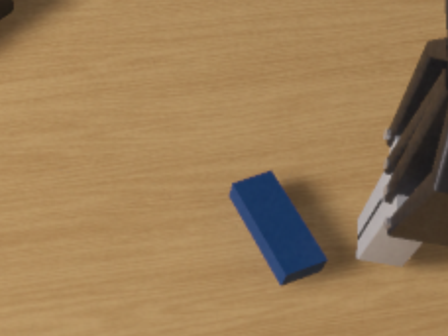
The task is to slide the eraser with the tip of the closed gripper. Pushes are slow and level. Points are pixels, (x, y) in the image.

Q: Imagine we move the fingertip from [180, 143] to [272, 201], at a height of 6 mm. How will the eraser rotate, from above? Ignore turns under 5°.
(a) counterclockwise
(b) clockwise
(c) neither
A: b
